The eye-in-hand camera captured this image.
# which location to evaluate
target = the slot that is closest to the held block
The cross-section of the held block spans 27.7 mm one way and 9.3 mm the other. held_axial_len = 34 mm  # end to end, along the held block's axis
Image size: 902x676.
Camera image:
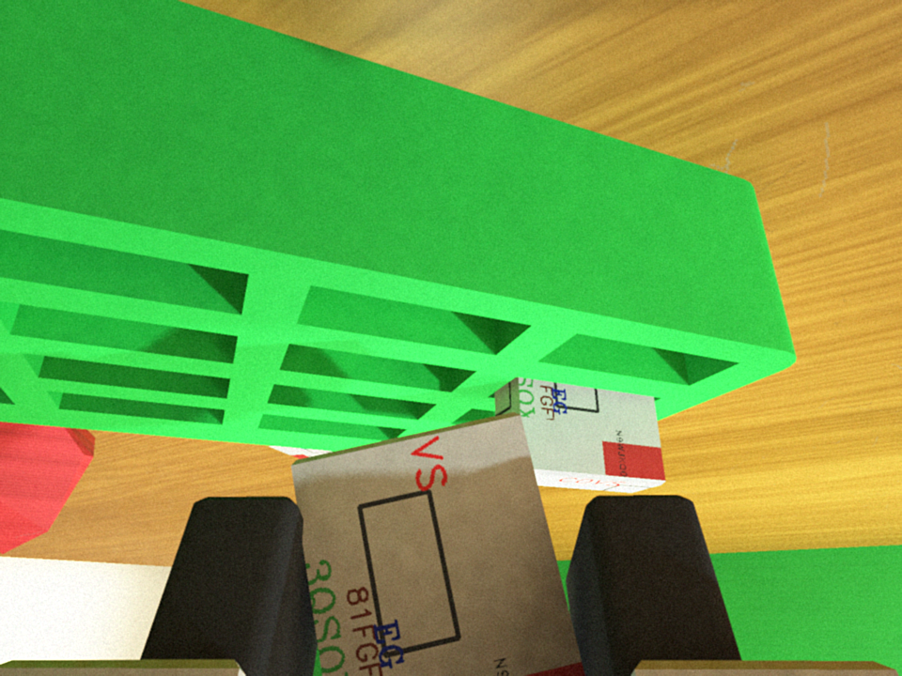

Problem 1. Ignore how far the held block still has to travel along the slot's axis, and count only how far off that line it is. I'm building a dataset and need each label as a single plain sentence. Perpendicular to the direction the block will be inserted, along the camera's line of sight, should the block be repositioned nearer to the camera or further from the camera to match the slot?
It should be repositioned nearer to the camera.
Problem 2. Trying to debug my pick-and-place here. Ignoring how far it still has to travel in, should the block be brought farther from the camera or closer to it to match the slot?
Closer
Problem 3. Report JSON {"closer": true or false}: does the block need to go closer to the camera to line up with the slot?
{"closer": true}
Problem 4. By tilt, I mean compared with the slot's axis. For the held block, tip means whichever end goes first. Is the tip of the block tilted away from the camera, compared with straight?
No
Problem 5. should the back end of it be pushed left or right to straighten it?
left
